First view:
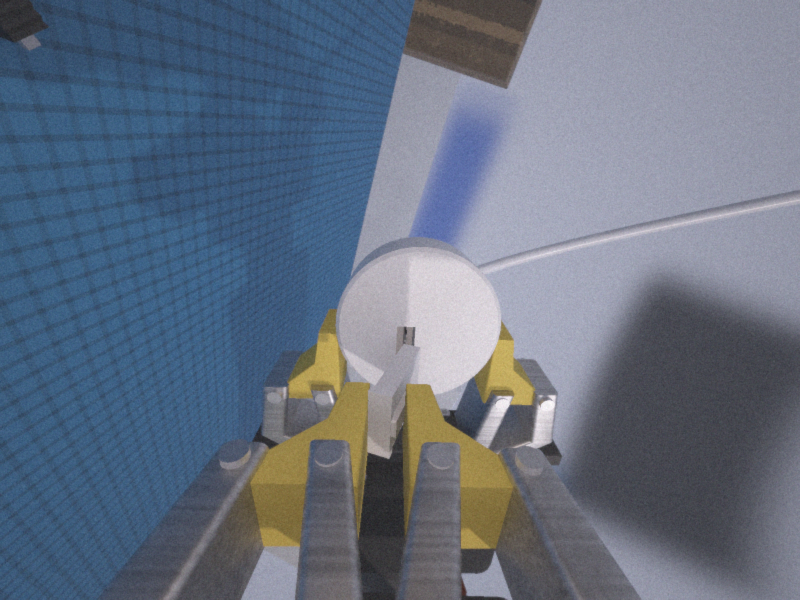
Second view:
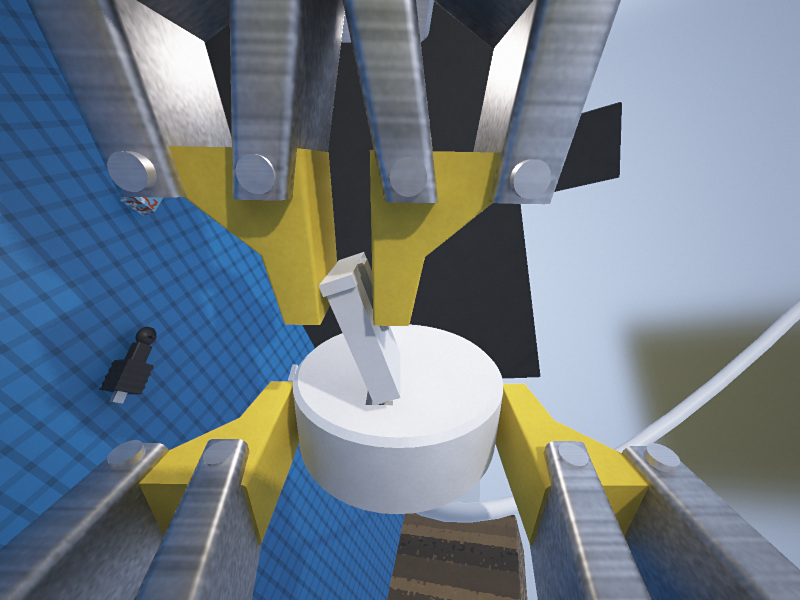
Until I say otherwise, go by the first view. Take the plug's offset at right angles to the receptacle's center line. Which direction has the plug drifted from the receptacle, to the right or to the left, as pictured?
It has drifted to the right.
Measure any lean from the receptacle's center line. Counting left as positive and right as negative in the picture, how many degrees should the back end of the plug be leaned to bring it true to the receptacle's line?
-19.1°
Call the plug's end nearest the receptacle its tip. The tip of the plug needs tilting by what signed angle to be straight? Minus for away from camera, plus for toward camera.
+2.2°
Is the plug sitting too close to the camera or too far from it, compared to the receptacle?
Too far
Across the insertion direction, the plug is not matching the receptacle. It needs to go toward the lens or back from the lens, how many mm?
Toward the lens, 4 mm.
